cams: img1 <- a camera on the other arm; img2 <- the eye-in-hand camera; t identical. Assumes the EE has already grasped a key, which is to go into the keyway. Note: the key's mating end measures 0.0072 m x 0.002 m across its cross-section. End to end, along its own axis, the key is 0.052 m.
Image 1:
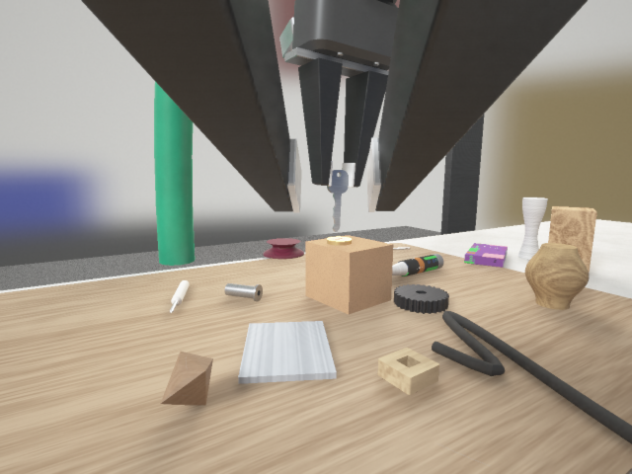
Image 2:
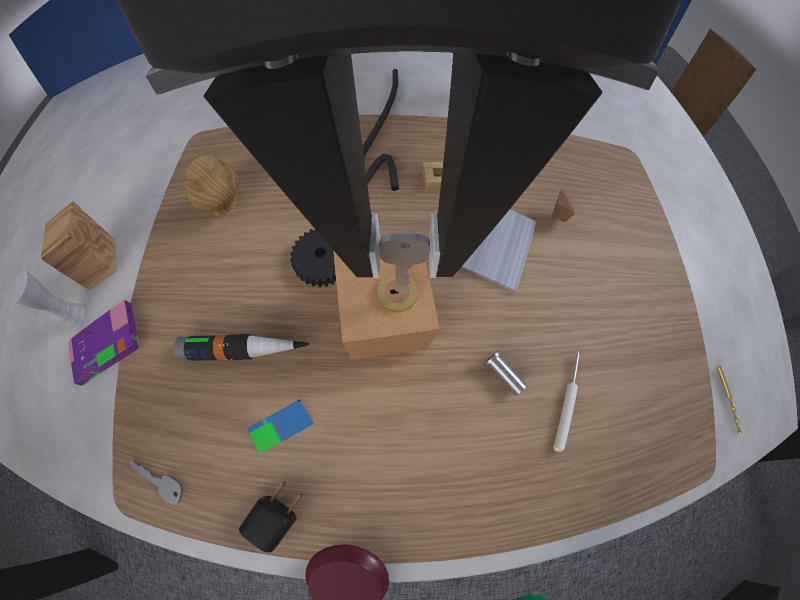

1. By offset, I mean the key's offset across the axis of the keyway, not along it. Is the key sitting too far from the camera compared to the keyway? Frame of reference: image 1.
Yes
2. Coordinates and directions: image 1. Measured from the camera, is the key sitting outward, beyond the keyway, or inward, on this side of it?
Outward
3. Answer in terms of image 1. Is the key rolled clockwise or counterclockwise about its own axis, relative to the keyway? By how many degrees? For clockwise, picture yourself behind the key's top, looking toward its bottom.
10° clockwise
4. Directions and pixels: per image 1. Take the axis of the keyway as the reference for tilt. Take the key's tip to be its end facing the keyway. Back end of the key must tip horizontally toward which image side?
Left
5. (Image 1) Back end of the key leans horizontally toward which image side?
Right
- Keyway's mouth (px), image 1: (339, 238)
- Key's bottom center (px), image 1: (335, 231)
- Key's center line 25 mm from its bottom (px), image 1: (336, 202)
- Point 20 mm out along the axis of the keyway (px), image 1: (339, 215)
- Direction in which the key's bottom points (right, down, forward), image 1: [-0.04, 0.99, 0.16]
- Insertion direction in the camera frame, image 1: [-0.01, 0.99, 0.17]
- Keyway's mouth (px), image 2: (397, 291)
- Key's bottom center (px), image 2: (402, 291)
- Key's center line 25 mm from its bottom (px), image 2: (403, 269)
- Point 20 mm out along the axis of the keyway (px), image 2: (399, 275)
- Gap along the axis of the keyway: 6.1 mm
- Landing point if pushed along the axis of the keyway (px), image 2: (401, 295)
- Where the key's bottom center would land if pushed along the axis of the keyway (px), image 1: (335, 238)
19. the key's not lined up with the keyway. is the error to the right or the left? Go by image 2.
to the right
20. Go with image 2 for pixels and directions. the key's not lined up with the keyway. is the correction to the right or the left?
to the left
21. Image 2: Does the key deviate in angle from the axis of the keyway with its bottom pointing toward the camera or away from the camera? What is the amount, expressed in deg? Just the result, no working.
0°
